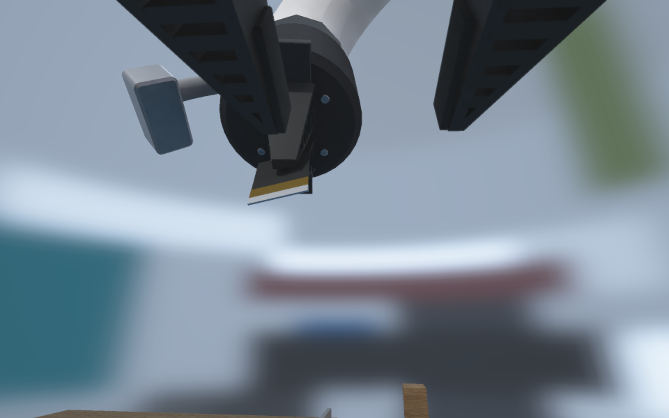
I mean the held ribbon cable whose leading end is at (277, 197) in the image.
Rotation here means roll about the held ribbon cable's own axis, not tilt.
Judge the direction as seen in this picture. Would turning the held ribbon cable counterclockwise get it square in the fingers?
no

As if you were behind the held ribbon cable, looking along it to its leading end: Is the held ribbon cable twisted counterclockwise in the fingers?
no
